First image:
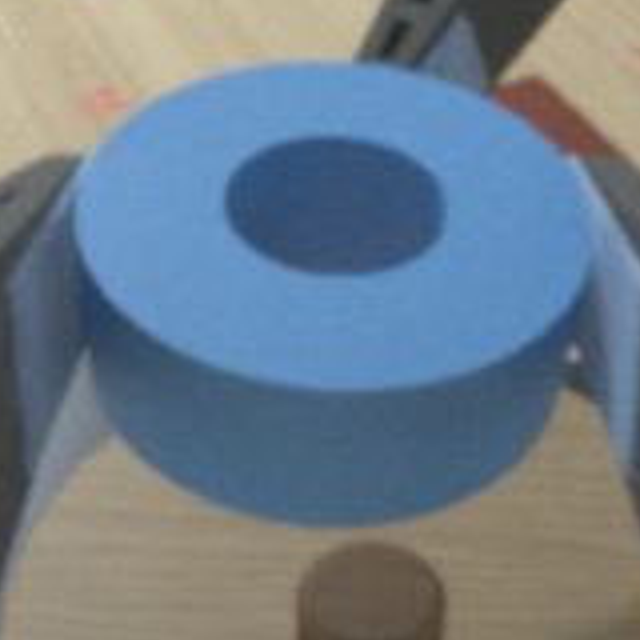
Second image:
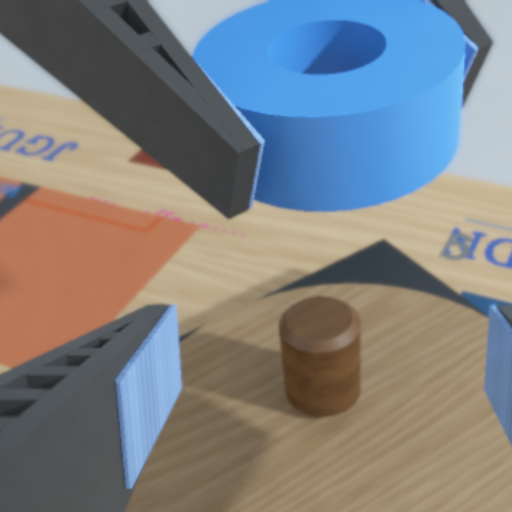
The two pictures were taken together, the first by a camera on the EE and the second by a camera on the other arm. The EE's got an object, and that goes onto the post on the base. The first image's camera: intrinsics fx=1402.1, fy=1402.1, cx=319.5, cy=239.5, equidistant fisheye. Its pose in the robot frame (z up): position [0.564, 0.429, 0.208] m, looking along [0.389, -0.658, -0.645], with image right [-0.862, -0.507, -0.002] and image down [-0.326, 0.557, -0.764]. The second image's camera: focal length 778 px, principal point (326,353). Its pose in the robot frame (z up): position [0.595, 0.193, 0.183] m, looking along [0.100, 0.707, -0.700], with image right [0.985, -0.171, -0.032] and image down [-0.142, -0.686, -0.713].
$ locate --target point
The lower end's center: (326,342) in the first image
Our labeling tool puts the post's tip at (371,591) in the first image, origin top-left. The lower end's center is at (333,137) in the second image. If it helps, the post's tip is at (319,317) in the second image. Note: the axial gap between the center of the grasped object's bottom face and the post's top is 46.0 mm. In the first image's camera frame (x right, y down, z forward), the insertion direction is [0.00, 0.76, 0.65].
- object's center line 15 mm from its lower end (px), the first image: (333,235)
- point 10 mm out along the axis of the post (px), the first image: (373,546)
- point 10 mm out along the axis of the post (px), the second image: (317,285)
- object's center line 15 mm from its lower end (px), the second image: (328,67)
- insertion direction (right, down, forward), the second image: [0.03, 0.71, 0.70]
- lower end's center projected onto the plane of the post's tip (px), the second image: (338,306)
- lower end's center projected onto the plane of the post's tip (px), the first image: (325,591)
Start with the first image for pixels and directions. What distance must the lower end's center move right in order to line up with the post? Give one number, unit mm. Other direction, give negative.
6
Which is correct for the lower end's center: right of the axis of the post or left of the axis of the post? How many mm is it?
left, 6 mm
